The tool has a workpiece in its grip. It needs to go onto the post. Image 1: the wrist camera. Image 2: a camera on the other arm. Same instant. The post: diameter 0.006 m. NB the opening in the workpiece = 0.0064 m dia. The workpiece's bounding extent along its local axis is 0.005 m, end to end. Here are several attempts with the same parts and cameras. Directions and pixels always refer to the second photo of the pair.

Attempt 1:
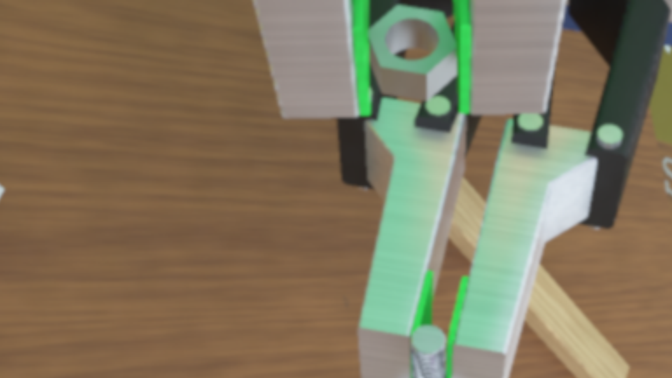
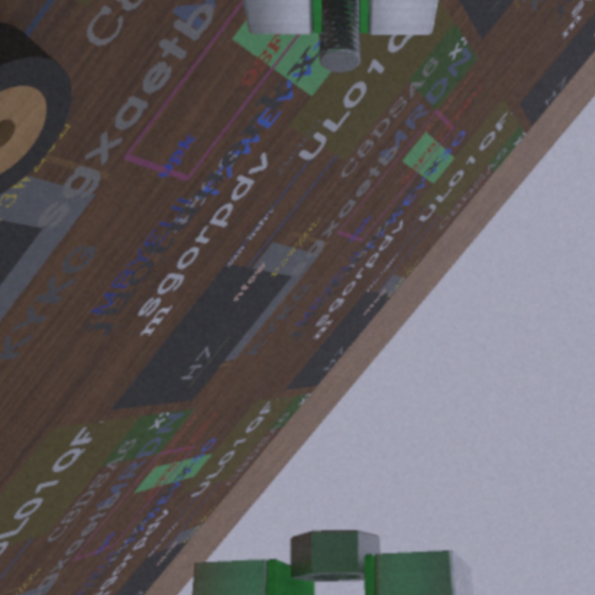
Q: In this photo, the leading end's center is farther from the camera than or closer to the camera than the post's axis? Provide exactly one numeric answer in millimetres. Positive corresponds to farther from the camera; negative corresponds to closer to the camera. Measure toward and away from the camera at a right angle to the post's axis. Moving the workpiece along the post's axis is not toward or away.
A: 0

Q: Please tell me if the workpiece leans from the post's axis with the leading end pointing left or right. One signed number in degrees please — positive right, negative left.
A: 0.0

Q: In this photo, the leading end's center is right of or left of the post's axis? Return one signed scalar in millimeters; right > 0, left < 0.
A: -1
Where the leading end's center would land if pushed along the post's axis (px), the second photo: [331, 62]

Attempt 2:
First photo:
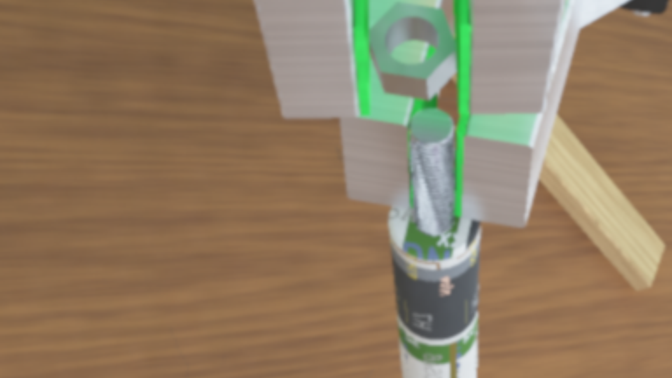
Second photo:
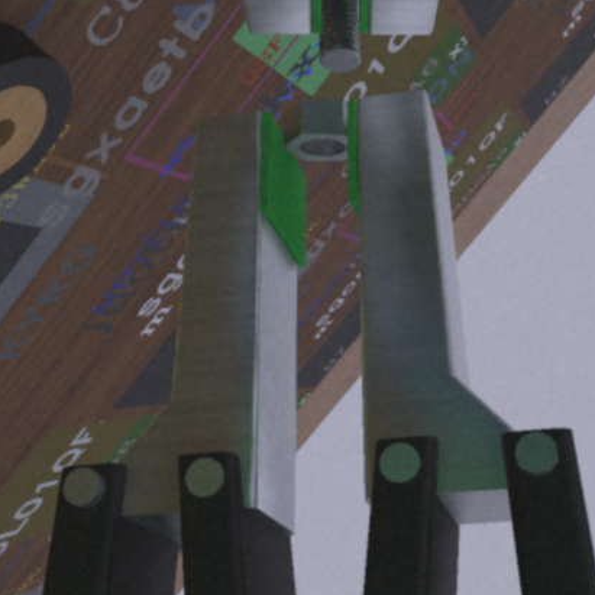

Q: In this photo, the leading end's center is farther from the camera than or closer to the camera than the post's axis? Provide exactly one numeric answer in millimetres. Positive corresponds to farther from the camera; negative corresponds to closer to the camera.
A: -2

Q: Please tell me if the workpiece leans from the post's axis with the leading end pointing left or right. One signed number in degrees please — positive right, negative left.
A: +0.3

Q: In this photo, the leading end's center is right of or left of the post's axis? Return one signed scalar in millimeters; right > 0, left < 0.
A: -2
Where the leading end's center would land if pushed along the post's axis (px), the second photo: [322, 53]

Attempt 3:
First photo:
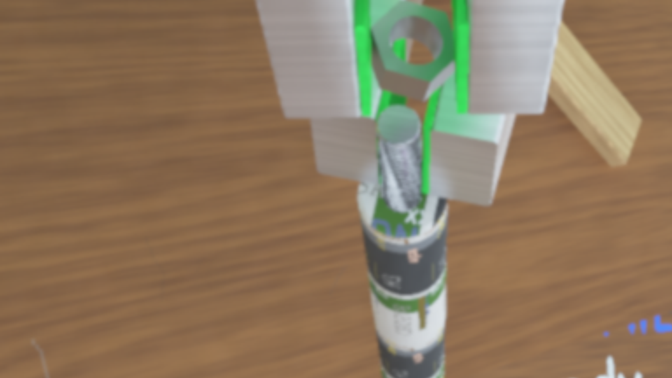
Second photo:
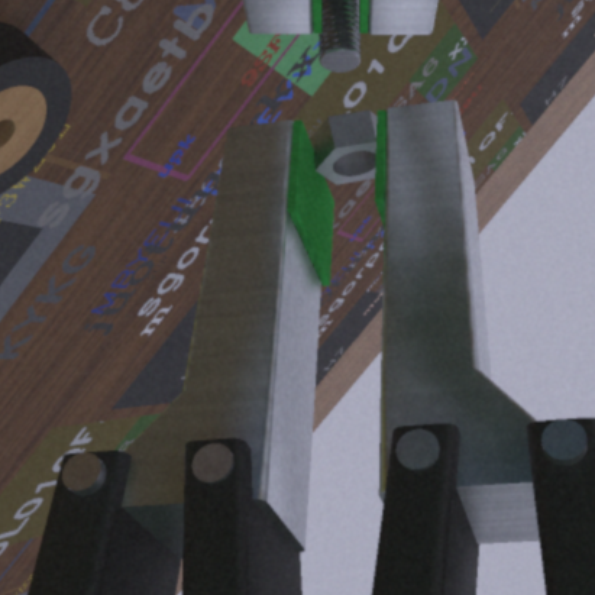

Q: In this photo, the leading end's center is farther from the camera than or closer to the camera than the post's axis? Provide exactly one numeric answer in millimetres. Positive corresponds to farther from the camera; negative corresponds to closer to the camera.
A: -2

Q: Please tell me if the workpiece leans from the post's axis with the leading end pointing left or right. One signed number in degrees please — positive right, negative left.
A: -10.3

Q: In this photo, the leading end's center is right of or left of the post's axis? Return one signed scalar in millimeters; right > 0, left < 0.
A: +1
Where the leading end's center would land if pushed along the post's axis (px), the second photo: [348, 52]
